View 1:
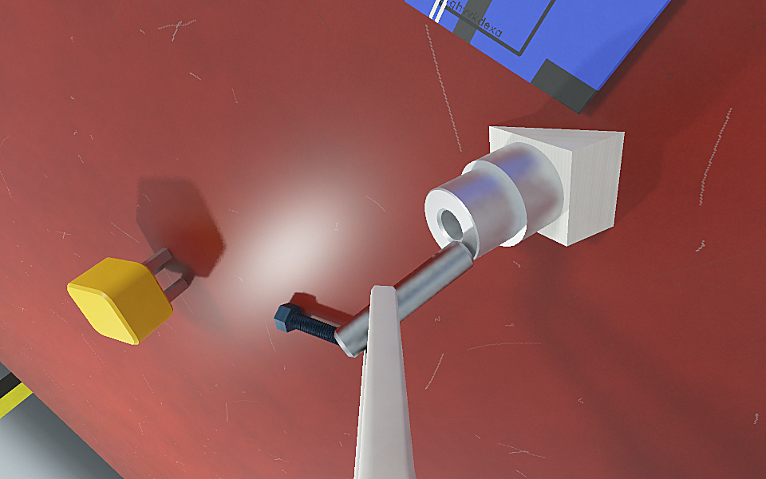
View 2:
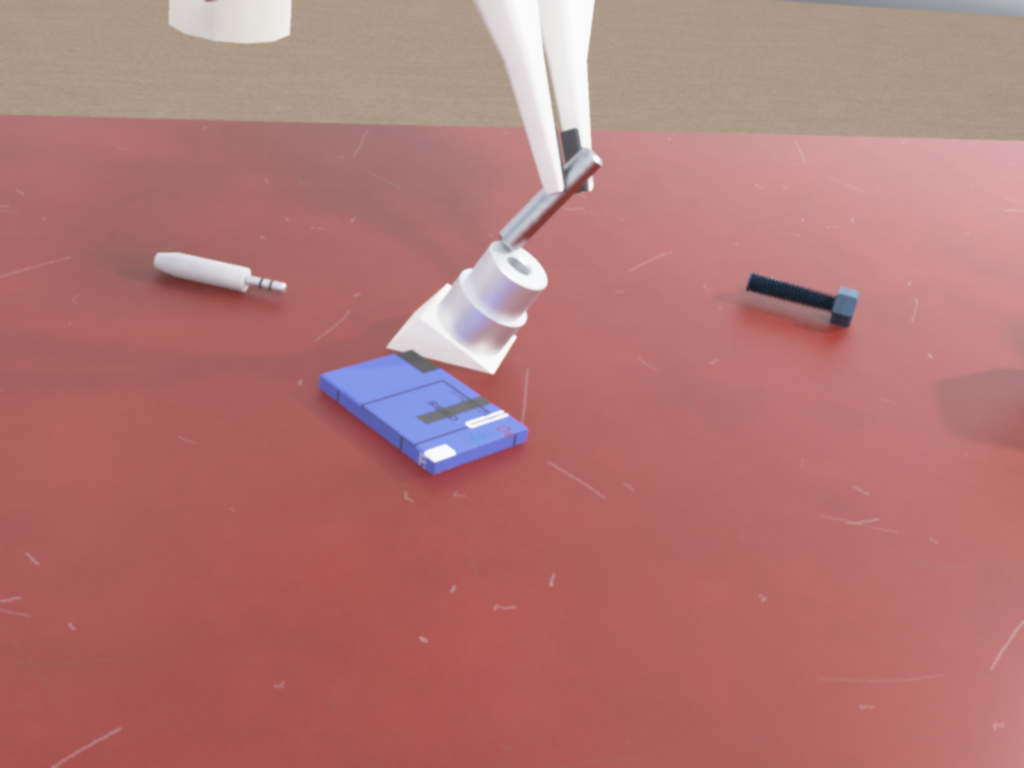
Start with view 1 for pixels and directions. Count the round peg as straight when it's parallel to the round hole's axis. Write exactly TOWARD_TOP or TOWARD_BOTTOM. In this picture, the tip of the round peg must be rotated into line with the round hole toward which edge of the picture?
TOWARD_BOTTOM
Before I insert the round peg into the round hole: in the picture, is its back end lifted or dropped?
Dropped
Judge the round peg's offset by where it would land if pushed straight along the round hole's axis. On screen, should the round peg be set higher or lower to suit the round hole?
higher
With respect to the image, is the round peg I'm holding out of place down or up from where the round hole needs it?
down
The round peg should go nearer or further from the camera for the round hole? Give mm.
Further, 2.9 mm.
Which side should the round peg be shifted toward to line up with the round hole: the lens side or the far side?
the far side
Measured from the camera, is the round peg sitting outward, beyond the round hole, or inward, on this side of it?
Inward
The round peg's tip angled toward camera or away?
toward
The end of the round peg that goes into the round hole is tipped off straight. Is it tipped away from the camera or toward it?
toward
